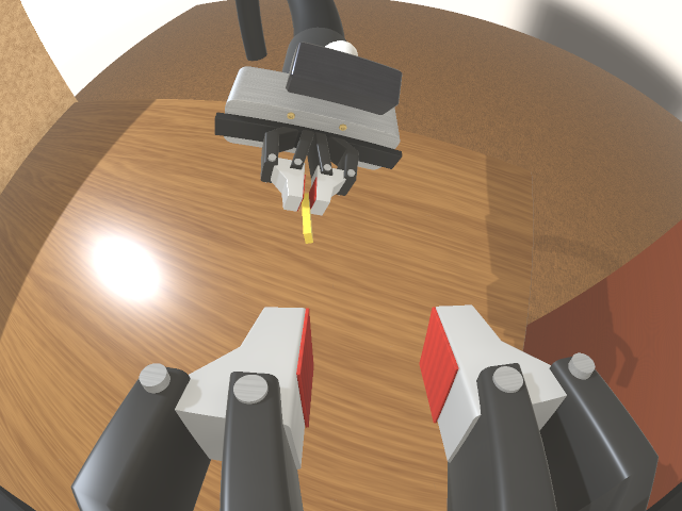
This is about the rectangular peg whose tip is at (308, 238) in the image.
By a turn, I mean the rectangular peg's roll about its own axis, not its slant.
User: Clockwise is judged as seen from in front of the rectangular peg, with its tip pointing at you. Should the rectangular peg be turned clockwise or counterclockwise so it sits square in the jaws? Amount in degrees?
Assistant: clockwise, 22°

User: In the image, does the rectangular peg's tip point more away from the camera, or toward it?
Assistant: toward
